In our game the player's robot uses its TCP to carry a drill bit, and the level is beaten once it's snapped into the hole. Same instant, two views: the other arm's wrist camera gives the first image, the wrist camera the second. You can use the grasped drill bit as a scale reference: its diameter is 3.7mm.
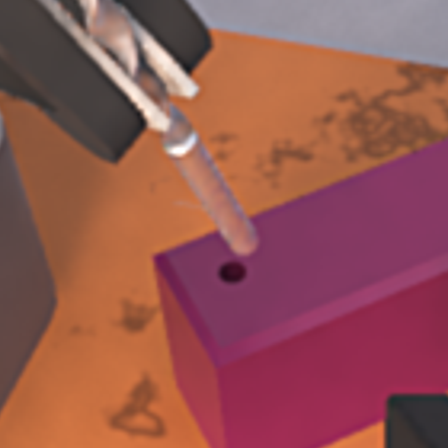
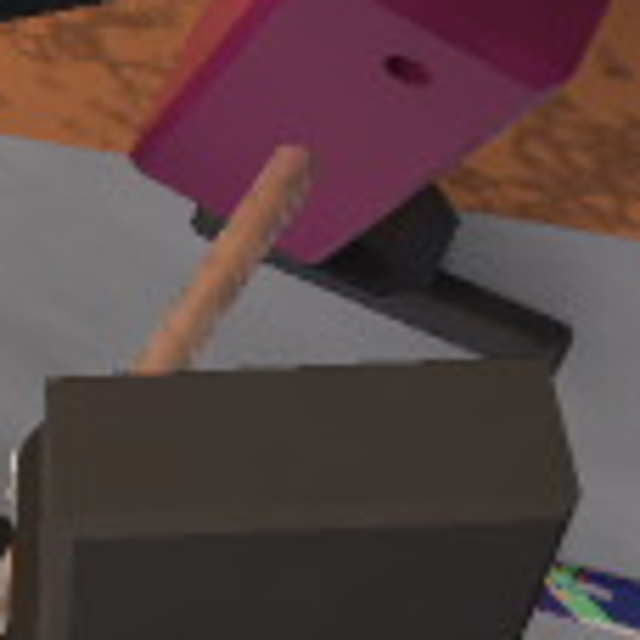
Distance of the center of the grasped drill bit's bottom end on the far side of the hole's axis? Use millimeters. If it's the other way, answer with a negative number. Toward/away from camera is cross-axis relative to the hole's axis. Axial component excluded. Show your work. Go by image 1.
Image 1: leading end at [245, 242], hole at [232, 272]
Image 2: leading end at [297, 161], hole at [407, 71]
Let g be the gap along the axis, d the offset away from image 1's camera, and s the offset to the right in image 1
s ≈ 2.0 mm
In image 1 it looks 3.6 mm out along the axis: 0.64 g + 0.77 d - 0.01 s = 3.6
In image 2 it looks 9.2 mm out along the axis: 0.9 g + 0.23 d + 0.37 s = 9.2
Solving: g = 10.4 mm, d = -4.0 mm
=> -4.0
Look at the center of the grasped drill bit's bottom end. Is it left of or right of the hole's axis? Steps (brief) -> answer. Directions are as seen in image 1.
Leading end at [245, 242], hole at [232, 272]
Gap along the axis ≈ 10.4 mm
Pushed straight in, it lands at [249, 293]
Its miss has a component of 14.7 px right
Scale that way ≈ 7.31 px/mm
Offset = 14.7 / 7.31 = 2.0 mm
=> Right
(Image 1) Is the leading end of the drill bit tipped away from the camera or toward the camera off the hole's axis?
Away
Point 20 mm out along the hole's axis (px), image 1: [222, 168]
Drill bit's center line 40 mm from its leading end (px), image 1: [132, 64]
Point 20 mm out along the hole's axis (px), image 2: [295, 296]
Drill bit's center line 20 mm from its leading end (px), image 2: [177, 342]
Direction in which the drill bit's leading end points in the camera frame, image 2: [0.52, -0.73, 0.44]
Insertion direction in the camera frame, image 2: [0.46, -0.88, 0.14]
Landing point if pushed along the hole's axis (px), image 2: [356, 45]
